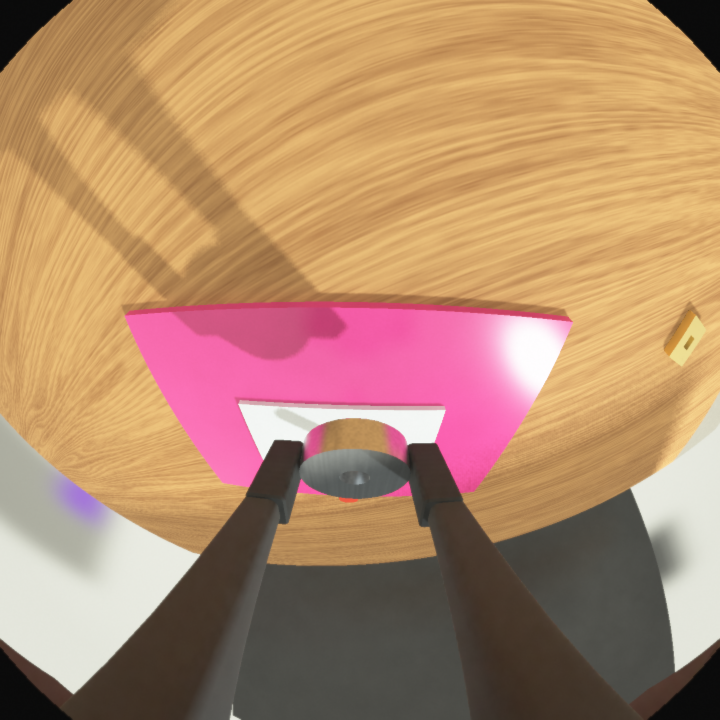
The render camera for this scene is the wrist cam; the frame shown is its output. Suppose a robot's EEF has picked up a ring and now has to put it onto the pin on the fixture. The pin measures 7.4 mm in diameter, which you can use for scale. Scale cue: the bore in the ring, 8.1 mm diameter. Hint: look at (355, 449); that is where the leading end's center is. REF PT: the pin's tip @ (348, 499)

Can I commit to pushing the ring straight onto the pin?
Not yet. Shift the ring 2 mm left and 38 mm farther from the camera. Then slide it straight on.
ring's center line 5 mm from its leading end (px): (355, 464)
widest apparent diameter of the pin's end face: 19 px
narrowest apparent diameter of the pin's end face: 7 px
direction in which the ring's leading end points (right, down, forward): [0.01, -0.64, 0.77]
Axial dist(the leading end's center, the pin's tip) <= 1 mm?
yes
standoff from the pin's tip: 0 mm
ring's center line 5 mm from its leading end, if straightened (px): (354, 464)
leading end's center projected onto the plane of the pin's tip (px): (355, 448)
